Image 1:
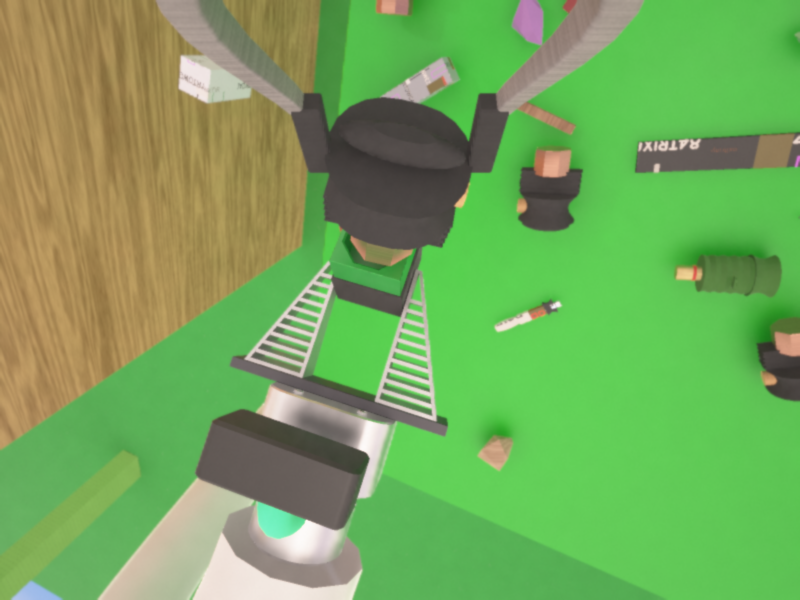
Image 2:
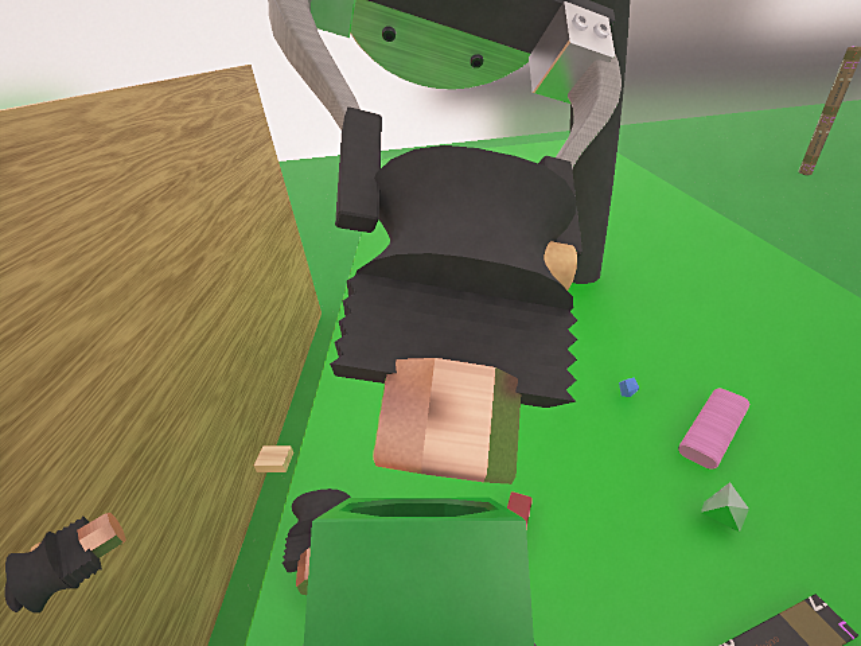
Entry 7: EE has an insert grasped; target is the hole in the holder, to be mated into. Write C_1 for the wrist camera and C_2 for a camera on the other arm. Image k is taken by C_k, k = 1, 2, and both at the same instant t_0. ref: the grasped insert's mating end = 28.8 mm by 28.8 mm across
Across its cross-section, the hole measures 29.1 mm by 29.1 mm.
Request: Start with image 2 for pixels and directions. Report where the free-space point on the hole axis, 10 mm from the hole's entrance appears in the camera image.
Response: (419, 455)
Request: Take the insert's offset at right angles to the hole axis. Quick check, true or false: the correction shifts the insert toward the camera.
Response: False
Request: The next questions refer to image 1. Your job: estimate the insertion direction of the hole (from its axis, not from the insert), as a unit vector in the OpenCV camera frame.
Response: [0.00, 0.36, 0.93]
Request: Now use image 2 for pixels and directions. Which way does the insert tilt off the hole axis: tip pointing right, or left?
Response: Left
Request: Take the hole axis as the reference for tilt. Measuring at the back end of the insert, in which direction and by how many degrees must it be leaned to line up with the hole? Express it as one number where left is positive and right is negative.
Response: +7.7°
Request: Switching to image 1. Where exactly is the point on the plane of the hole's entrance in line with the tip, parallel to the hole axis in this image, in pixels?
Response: (383, 243)
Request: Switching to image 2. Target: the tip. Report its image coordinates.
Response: (439, 473)
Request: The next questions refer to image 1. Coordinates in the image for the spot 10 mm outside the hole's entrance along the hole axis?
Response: (375, 228)
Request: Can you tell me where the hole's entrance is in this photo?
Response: (376, 239)
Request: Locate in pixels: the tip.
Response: (383, 237)
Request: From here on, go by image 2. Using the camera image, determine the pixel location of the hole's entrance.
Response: (419, 506)
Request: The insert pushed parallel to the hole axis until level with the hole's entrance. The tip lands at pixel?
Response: (440, 506)
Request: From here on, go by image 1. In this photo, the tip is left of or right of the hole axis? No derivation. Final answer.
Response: Right
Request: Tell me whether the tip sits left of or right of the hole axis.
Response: Right
